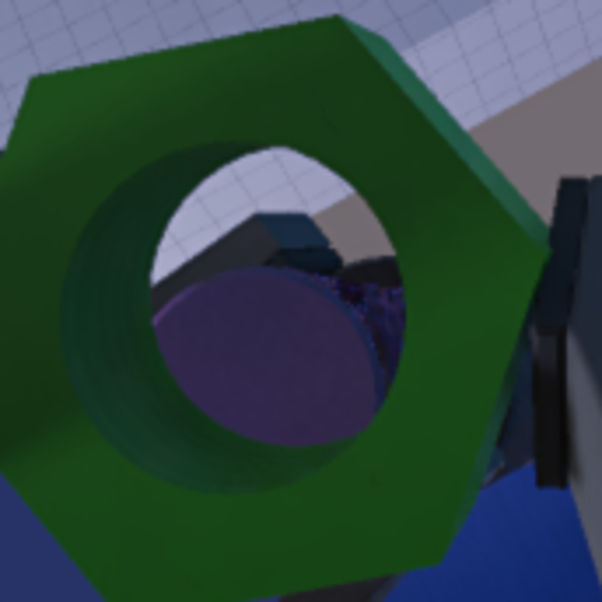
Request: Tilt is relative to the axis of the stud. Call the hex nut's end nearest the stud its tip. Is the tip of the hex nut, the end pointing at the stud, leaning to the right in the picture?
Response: No
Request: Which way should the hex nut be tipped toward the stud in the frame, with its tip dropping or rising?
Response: dropping
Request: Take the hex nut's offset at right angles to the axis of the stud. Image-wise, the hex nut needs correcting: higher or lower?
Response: Lower
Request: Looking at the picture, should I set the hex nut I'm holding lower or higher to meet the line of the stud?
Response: lower
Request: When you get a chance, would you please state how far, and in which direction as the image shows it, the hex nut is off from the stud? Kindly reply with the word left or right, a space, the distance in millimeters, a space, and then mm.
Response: right 4.8 mm
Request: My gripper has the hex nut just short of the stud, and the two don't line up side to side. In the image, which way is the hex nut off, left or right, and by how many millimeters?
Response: Right, 4.8 mm
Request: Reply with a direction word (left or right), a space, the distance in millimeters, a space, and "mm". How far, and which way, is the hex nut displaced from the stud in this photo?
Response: right 4.8 mm
